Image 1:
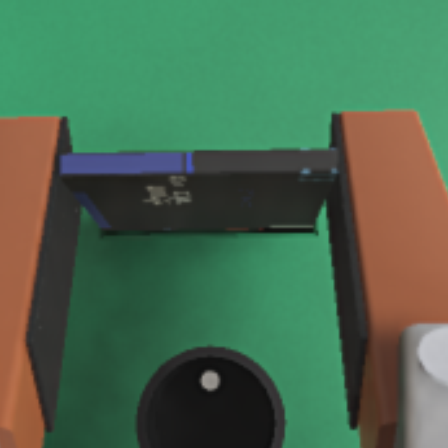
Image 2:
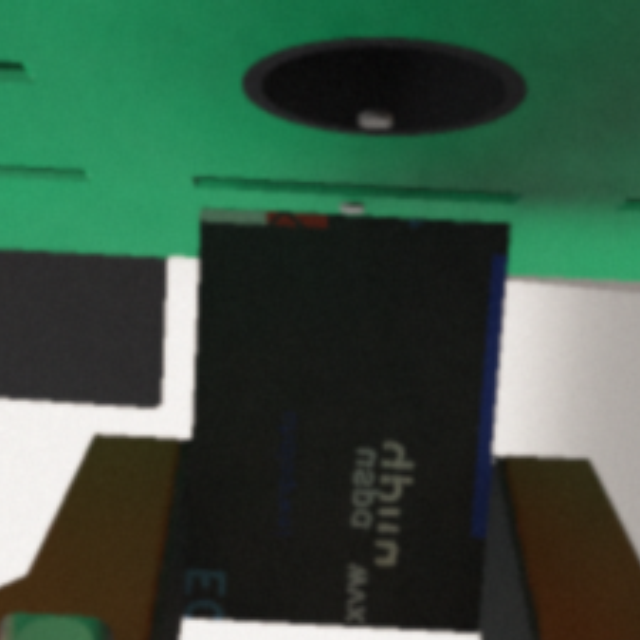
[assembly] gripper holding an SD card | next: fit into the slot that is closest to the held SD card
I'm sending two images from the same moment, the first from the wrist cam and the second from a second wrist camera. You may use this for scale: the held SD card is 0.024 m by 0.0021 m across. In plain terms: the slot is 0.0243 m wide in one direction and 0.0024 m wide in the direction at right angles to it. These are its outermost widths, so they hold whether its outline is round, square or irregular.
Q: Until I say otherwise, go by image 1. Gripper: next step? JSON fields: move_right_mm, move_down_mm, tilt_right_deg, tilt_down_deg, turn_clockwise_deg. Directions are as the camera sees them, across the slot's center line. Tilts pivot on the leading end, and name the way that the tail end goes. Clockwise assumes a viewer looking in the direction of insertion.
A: {"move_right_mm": 0.0, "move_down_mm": 0.0, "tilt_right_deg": 0, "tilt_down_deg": 0, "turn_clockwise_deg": 0}
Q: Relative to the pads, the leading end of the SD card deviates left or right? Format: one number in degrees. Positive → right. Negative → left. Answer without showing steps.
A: 0
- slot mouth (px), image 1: (208, 223)
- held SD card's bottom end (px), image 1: (207, 220)
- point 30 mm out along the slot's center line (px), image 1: (200, 171)
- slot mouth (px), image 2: (356, 190)
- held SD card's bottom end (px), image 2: (355, 217)
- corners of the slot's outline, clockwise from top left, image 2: (198, 178), (515, 194), (509, 202), (200, 186)
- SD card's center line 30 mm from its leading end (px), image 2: (331, 601)
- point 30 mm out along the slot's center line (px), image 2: (333, 577)
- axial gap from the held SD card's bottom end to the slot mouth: 2.0 mm
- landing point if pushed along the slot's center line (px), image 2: (356, 190)
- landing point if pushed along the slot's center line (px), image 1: (208, 223)
